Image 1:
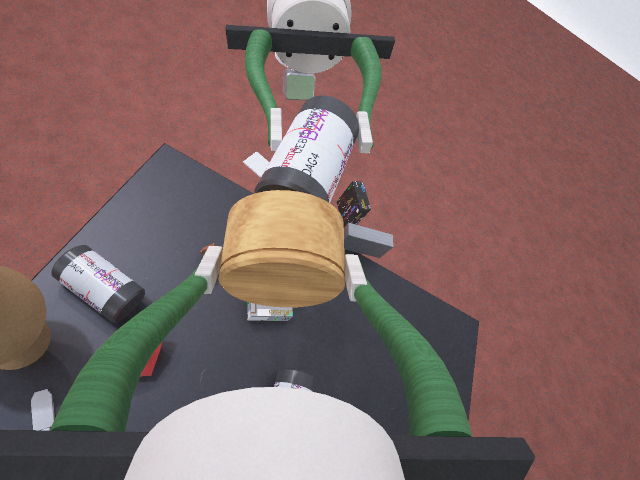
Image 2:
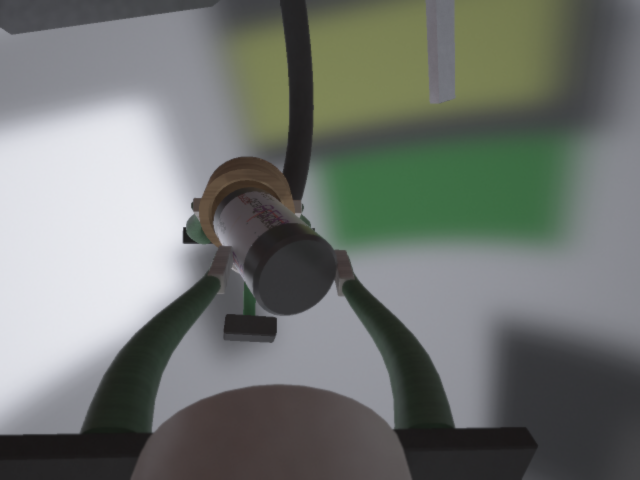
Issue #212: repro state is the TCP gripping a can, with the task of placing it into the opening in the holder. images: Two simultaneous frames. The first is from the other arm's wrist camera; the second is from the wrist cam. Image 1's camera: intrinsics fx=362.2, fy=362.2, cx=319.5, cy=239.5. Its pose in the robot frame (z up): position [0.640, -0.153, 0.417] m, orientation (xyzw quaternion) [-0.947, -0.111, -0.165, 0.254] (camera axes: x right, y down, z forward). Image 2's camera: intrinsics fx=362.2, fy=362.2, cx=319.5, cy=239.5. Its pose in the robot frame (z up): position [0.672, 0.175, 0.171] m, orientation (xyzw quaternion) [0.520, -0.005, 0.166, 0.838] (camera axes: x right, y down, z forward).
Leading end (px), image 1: [287, 208]
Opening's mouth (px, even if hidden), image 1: [286, 224]
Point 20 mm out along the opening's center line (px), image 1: [288, 194]
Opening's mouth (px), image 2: [248, 215]
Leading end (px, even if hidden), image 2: [247, 219]
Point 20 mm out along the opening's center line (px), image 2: [247, 227]
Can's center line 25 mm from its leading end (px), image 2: [260, 234]
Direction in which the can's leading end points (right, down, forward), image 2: [-0.46, -0.39, 0.80]
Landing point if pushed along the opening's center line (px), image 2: [247, 211]
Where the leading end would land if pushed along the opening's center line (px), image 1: [286, 227]
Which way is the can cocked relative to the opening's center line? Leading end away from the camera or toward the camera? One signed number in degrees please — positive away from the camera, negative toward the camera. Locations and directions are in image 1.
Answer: -1
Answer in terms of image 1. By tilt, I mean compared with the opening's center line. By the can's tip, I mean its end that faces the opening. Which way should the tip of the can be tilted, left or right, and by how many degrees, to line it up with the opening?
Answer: Right, 19 degrees
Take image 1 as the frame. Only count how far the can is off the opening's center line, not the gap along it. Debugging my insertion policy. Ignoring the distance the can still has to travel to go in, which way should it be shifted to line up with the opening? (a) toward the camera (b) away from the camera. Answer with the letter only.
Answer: a
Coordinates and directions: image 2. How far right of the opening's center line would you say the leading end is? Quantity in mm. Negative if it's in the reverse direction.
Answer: -0.3
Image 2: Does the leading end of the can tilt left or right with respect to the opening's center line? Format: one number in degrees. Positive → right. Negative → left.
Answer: -18
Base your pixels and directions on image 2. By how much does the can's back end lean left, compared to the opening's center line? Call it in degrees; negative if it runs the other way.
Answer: -18
